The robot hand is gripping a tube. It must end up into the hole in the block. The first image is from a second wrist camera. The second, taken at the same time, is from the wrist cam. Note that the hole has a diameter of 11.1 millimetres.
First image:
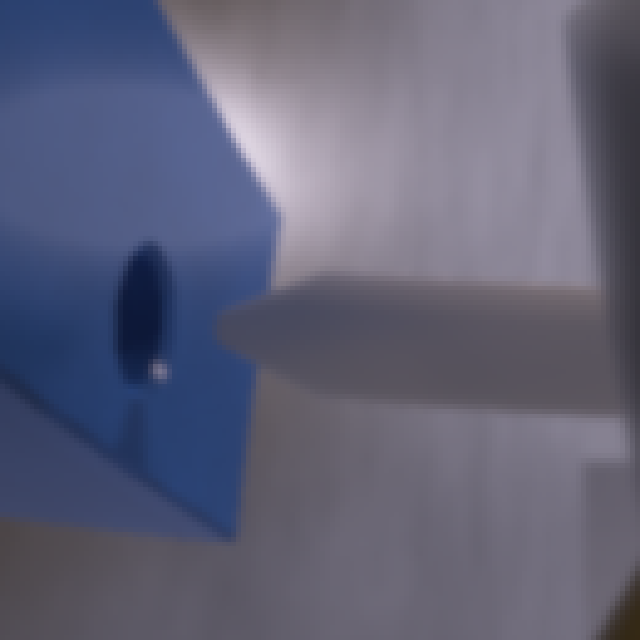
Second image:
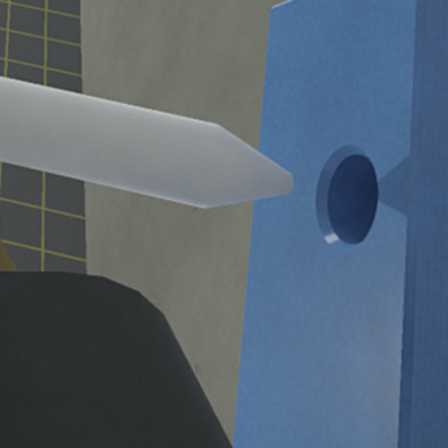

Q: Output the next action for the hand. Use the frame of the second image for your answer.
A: It's lined up and straight, so push it straight in.
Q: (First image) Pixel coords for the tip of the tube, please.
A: [220, 327]
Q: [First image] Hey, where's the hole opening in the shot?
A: [146, 320]
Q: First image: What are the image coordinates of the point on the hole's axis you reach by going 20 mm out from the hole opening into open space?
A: [367, 336]
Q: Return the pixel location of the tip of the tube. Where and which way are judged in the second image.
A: [287, 183]
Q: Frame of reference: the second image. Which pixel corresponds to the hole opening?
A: [345, 197]
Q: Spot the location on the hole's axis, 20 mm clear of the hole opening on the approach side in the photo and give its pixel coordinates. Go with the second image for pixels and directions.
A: [179, 160]
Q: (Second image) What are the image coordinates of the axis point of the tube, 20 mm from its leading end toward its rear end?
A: [124, 146]
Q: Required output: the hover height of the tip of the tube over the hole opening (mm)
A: 6.9
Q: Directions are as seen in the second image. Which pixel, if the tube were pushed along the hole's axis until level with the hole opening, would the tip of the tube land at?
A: [345, 196]
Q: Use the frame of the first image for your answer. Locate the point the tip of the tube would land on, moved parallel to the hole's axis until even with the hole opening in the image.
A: [147, 322]
